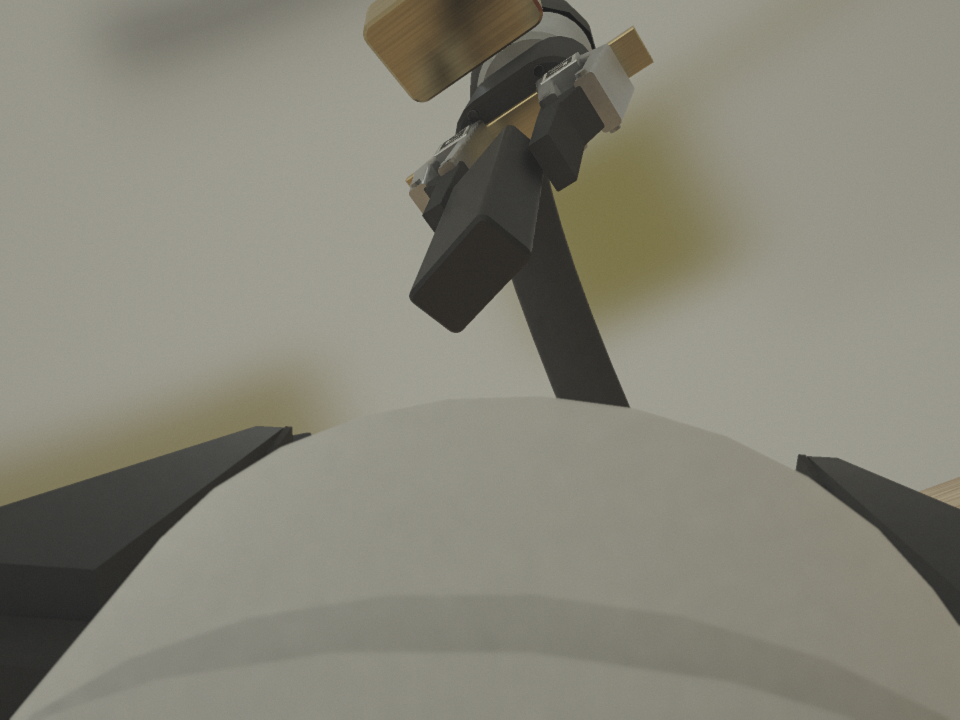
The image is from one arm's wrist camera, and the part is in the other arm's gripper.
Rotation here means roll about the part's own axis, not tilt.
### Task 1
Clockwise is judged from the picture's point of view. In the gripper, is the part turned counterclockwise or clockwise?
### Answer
Counterclockwise

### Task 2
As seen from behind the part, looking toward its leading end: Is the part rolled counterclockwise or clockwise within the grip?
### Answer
Clockwise

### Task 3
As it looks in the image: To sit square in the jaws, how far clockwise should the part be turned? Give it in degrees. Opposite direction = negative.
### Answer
16
